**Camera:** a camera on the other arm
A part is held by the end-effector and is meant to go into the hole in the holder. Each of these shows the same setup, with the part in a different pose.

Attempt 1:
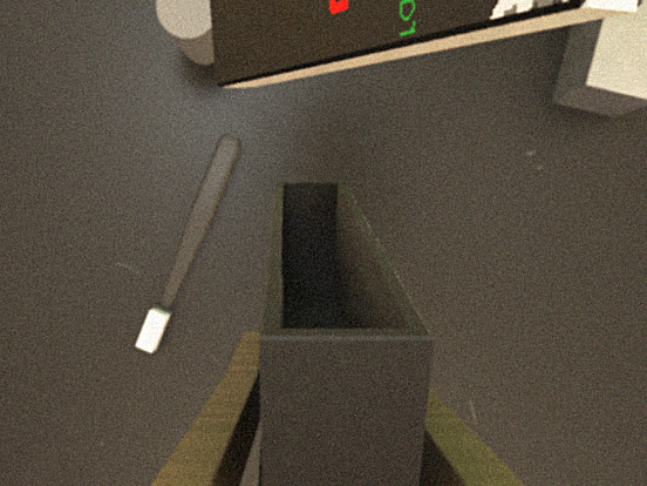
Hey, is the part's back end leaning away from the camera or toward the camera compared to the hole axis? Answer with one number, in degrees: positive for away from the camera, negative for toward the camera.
5
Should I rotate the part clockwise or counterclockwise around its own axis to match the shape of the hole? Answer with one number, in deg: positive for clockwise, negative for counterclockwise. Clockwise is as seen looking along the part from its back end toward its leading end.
30
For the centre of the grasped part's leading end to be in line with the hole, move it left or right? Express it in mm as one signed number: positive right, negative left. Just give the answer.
-4.0
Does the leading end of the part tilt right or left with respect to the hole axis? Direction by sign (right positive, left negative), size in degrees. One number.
3
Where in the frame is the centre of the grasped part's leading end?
x=347, y=64
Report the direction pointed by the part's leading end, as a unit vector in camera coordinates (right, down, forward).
[0.05, 0.96, 0.27]
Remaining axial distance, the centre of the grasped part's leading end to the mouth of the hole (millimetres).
30.1 mm

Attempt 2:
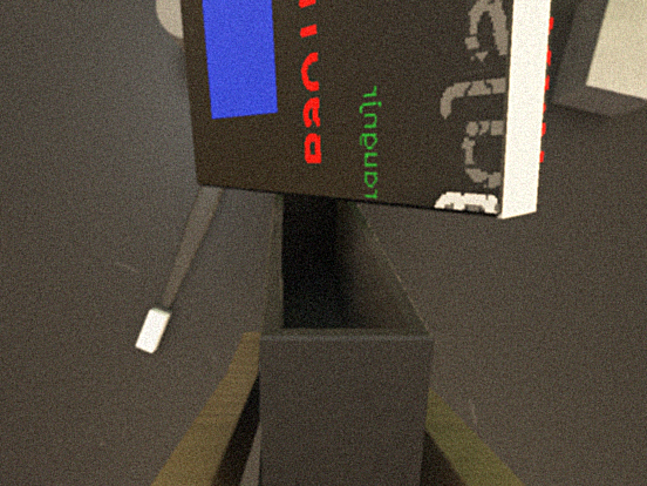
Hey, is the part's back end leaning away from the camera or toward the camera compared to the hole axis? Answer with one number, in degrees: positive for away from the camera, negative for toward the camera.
5
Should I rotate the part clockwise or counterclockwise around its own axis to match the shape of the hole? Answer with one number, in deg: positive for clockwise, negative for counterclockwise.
36
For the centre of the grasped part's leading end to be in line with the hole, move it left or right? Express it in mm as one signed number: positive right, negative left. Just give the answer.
0.6
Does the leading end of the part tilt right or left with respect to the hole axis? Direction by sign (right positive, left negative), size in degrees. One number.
3
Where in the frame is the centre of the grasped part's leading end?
x=318, y=194
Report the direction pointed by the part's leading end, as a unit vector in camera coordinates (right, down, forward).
[0.05, 0.96, 0.27]
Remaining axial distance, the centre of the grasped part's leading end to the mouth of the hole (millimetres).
5.3 mm

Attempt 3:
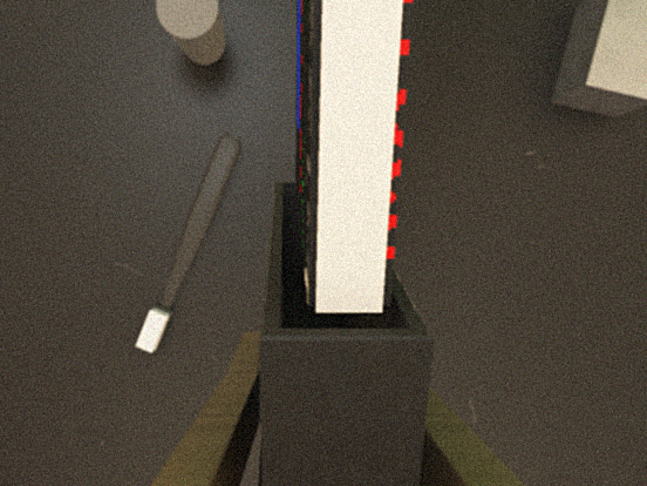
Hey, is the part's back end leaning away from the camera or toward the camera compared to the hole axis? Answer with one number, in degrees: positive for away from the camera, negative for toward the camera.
0
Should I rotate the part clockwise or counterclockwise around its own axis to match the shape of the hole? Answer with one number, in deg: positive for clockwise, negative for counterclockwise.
0
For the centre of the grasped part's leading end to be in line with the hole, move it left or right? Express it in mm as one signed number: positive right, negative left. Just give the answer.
-0.7
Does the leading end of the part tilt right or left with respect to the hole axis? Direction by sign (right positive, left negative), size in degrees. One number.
0
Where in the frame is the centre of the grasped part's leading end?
x=324, y=222
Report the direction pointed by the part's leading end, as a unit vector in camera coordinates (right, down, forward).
[0.00, 0.94, 0.35]
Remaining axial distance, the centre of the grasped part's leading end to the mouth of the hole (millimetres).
0.8 mm

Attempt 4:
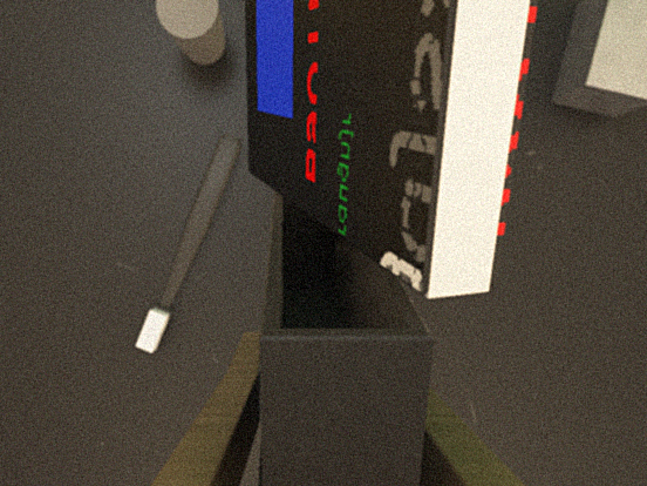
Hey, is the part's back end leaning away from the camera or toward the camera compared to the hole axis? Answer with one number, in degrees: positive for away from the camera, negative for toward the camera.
0
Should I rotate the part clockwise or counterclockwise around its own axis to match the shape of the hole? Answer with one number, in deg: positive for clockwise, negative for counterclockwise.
16
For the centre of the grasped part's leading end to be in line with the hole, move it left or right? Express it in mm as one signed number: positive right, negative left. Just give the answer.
-1.0
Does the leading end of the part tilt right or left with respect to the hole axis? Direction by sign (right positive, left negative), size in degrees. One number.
0
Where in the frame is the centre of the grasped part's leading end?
x=326, y=210
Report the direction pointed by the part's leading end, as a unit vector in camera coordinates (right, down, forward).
[0.00, 0.94, 0.35]
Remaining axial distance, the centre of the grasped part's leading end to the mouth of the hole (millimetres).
4.0 mm

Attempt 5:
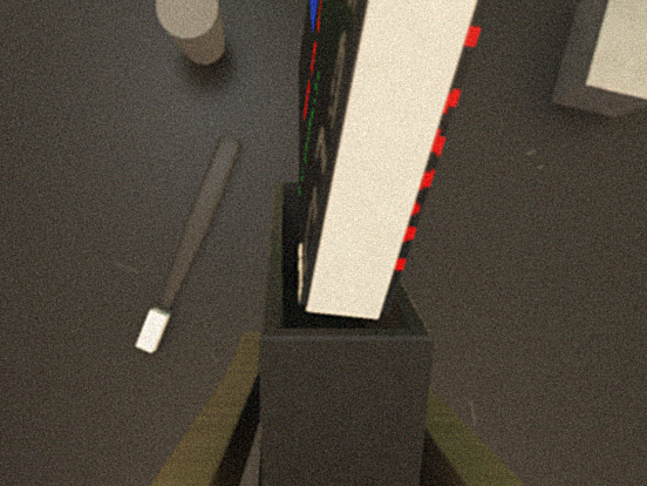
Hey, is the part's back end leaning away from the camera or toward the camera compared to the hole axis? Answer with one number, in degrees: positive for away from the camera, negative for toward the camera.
-17
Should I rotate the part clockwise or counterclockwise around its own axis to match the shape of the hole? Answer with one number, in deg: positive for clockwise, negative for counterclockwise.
0
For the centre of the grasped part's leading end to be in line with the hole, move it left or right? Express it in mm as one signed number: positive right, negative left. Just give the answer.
-0.7
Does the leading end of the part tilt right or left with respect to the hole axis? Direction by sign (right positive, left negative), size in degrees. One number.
-8
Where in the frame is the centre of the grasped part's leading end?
x=326, y=146
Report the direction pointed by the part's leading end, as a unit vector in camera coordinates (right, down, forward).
[-0.13, 0.78, 0.61]
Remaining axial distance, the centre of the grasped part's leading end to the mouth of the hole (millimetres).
16.5 mm

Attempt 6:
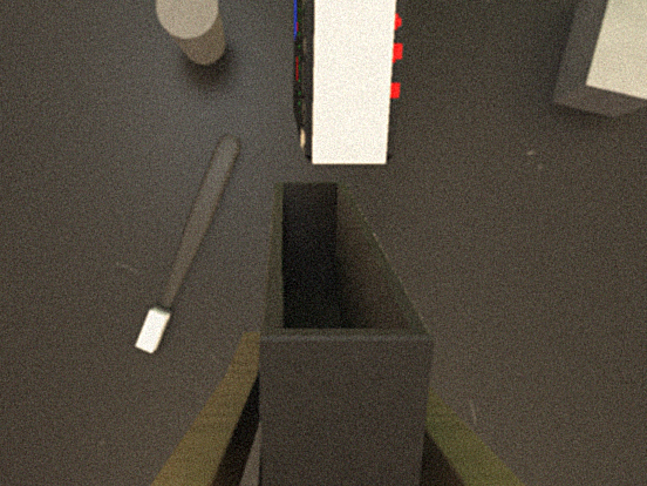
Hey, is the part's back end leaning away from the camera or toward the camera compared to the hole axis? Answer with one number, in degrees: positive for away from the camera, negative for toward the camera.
0
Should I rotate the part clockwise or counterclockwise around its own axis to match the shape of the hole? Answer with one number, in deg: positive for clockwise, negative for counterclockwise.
0
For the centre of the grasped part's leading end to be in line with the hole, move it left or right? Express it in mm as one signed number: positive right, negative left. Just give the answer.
0.0
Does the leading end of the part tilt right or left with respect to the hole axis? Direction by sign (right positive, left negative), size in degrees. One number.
0
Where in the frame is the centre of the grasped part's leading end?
x=323, y=128
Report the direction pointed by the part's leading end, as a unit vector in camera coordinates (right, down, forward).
[0.00, 0.94, 0.35]
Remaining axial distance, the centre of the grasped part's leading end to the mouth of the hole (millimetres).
19.1 mm
